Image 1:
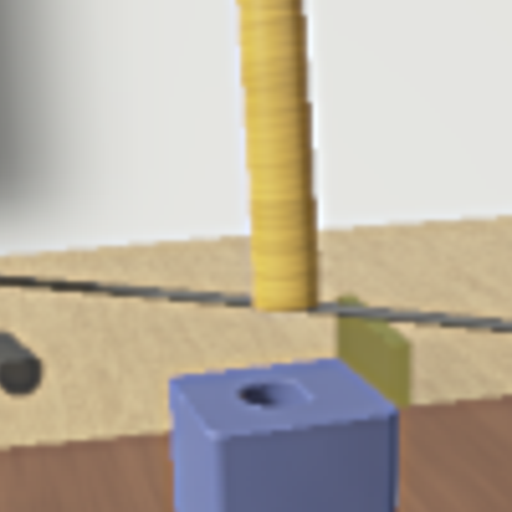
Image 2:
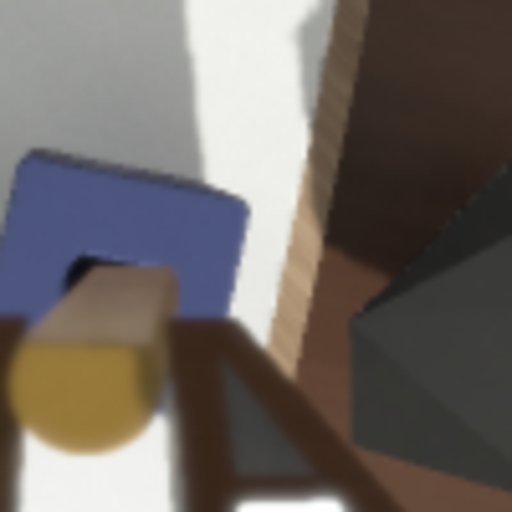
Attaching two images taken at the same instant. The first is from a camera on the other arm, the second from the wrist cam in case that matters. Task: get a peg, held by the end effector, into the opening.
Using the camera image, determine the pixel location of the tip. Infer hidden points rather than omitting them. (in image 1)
(289, 306)

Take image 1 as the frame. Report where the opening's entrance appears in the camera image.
(279, 392)

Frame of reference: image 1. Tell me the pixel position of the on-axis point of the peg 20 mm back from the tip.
(280, 136)

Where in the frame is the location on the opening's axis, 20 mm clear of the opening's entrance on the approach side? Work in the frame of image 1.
(274, 230)

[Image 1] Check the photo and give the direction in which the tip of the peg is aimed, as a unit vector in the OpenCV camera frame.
[0.07, 0.97, 0.21]

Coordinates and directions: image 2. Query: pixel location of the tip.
(134, 291)

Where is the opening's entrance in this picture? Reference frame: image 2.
(112, 290)

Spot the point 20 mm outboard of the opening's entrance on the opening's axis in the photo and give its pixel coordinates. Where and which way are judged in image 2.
(119, 310)

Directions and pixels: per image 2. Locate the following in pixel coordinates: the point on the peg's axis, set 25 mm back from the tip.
(122, 313)

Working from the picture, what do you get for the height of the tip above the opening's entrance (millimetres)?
11.1

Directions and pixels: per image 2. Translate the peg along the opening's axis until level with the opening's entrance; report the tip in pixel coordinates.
(129, 281)

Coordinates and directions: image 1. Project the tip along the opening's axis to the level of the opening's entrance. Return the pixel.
(291, 395)

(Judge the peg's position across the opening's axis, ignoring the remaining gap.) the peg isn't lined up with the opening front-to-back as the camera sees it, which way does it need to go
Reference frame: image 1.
back, away from the camera

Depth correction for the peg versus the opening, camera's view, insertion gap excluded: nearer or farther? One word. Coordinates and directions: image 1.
farther

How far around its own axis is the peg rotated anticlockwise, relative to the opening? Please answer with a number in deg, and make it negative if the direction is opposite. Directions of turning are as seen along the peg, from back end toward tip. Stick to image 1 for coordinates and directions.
11

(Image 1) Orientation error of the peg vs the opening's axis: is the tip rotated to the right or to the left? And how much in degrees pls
1 degree right

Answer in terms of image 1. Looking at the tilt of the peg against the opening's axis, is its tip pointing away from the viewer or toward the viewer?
toward

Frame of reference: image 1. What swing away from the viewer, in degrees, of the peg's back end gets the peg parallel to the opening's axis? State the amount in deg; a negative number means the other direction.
-5

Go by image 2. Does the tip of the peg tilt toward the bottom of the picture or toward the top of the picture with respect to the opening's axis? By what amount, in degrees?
1 degree down

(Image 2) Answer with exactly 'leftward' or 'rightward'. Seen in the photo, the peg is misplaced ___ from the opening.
rightward

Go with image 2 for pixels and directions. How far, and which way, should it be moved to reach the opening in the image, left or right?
1.6 mm left
